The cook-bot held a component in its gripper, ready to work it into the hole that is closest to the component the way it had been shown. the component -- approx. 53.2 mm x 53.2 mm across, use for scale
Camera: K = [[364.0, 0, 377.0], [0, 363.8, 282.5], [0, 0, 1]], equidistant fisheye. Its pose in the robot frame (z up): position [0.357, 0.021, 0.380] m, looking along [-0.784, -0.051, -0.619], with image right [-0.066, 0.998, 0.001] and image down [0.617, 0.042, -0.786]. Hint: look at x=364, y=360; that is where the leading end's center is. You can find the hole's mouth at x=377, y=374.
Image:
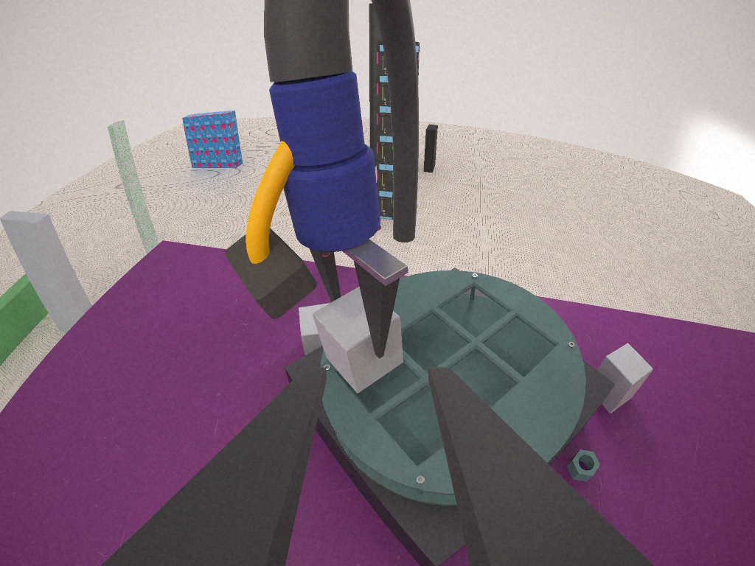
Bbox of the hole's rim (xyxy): [336, 341, 419, 411]
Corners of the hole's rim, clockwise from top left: x=336, y=370, x=383, y=341, x=419, y=377, x=370, y=411
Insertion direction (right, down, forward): [0.09, 0.74, 0.67]
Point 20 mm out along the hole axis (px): x=375, y=361
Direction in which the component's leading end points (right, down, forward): [0.09, 0.74, 0.67]
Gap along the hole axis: 1 mm
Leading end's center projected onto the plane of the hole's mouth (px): x=364, y=361

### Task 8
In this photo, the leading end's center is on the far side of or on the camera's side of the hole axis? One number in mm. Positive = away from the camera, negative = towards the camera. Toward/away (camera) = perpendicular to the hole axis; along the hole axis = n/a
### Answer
18

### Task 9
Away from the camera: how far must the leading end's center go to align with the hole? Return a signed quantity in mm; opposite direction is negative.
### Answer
-18

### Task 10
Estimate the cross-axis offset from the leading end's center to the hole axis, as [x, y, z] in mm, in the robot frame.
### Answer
[15.0, 13.8, 0.1]

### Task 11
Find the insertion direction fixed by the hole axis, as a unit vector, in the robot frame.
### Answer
[-0.07, 0.09, -0.99]

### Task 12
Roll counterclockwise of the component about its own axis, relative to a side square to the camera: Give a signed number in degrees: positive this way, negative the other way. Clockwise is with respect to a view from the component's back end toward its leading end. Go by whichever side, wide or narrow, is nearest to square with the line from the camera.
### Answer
27

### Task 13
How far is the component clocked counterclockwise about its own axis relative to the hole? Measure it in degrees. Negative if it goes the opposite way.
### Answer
2

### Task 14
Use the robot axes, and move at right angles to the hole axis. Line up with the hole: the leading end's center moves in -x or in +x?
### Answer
+x

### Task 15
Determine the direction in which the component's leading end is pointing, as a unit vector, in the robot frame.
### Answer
[-0.07, 0.09, -0.99]

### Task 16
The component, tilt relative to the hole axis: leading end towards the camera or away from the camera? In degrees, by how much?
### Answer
0°

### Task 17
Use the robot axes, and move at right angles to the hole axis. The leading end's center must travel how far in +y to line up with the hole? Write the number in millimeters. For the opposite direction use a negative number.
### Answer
14
